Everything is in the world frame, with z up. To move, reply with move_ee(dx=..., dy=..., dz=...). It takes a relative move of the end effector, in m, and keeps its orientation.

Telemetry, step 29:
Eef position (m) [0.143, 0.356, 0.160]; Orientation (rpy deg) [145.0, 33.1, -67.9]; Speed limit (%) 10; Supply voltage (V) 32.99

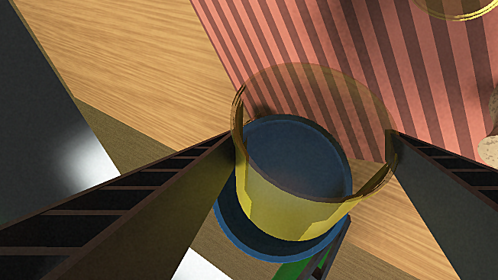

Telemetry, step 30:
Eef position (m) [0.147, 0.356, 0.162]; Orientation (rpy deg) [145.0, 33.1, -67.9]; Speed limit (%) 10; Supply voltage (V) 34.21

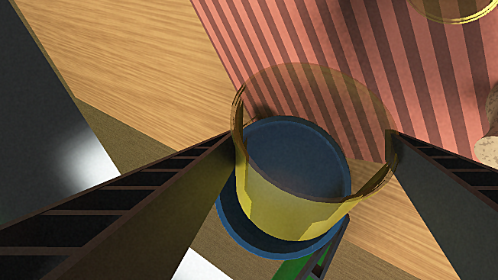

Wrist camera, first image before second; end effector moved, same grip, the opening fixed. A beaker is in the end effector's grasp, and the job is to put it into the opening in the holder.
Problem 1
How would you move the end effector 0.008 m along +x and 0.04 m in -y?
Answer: move_ee(dx=0.008, dy=-0.040, dz=0.000)
